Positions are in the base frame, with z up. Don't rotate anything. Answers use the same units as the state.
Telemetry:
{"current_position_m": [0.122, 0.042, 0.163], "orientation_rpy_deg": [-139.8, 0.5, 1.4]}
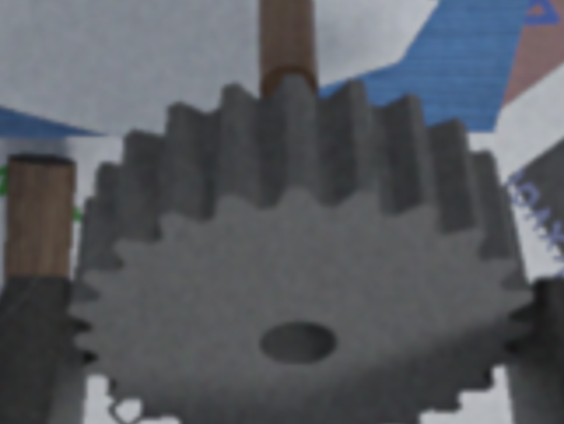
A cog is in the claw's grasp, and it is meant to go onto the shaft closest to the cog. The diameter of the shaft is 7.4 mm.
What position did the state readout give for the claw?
[0.122, 0.042, 0.163]

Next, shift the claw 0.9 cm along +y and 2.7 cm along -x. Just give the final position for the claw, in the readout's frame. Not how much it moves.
[0.095, 0.051, 0.163]
